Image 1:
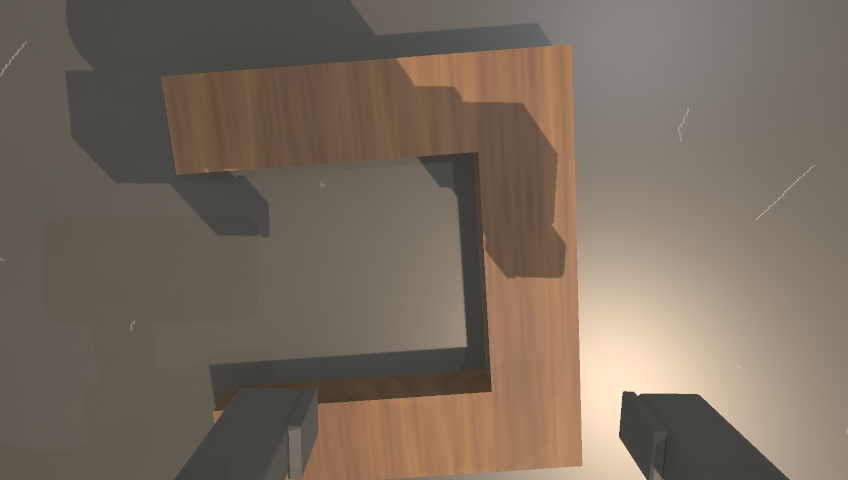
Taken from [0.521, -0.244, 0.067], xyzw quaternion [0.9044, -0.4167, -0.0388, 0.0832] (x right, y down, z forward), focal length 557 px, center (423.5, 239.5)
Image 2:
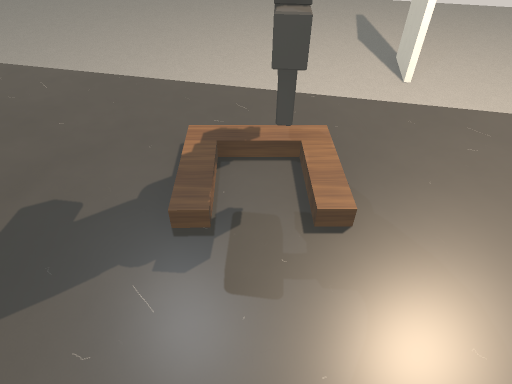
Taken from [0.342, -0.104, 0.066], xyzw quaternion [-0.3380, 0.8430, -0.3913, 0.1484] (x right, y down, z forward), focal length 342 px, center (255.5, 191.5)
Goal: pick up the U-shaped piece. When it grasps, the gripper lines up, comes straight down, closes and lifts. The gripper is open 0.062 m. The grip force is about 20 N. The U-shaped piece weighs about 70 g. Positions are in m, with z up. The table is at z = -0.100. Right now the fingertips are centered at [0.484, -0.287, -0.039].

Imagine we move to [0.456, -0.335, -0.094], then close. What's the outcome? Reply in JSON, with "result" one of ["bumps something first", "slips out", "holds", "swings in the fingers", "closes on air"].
{"result": "closes on air"}

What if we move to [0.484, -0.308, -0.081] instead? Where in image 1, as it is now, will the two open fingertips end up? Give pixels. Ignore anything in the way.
[404, 384] and [623, 387]

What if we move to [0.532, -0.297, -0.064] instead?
[494, 242] and [752, 245]

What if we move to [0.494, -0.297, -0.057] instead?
[391, 371] and [652, 375]

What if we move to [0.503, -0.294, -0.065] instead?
[408, 322] and [658, 325]
